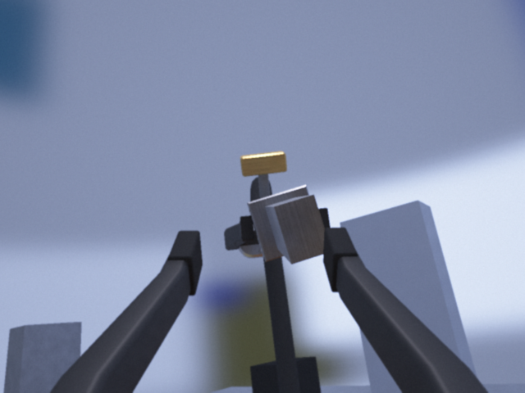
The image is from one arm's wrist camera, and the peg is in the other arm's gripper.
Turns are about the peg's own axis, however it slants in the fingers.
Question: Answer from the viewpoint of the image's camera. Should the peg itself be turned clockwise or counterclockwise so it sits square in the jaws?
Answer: clockwise

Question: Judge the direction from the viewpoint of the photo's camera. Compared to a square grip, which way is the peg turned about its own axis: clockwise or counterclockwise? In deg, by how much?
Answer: counterclockwise, 11 deg

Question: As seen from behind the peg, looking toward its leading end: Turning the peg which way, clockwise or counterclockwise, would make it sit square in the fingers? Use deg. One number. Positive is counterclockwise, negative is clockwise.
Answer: 11

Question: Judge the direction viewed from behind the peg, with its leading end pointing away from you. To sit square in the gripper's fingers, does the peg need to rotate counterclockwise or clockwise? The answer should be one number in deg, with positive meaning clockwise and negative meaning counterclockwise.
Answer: -11
